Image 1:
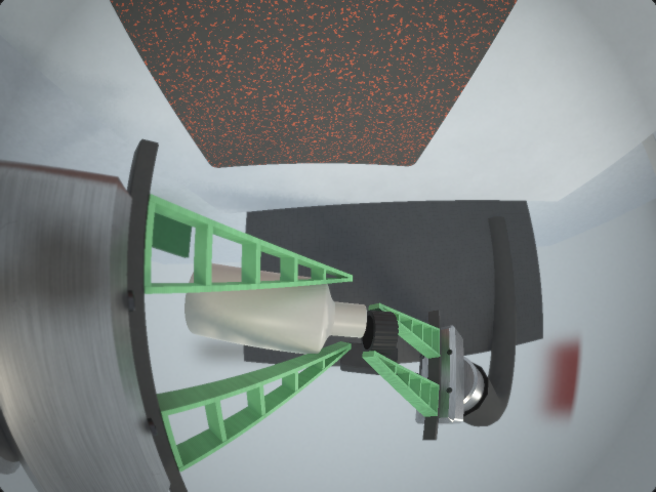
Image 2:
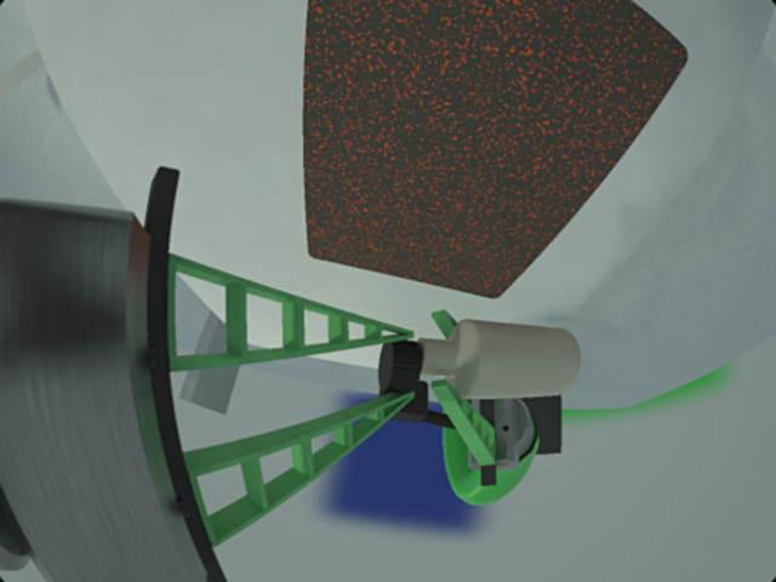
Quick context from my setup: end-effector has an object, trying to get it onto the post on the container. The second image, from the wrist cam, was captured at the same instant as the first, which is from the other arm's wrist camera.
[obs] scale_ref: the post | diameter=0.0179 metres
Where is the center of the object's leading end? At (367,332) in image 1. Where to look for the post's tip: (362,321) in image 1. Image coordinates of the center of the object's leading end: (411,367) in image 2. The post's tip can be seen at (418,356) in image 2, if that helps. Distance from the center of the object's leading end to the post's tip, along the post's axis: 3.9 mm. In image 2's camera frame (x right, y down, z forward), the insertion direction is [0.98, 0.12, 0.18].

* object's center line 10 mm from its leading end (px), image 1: (384,333)
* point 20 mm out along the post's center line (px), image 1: (397,323)
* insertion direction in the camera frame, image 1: [-0.99, -0.13, -0.07]
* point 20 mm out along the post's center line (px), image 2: (376,352)
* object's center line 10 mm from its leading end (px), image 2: (390,365)
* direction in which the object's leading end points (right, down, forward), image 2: [0.96, 0.16, 0.24]
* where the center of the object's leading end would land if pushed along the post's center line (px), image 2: (419,367)
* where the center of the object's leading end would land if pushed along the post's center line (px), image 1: (360,332)
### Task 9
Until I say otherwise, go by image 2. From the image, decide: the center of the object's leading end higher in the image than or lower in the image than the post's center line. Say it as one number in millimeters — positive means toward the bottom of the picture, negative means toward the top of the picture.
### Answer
5.3
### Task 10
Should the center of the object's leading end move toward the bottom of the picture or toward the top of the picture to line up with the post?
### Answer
up
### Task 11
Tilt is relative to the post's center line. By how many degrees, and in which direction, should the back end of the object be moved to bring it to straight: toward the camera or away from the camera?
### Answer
4°, away from the camera
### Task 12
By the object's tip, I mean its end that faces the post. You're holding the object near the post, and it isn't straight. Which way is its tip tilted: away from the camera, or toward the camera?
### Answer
away
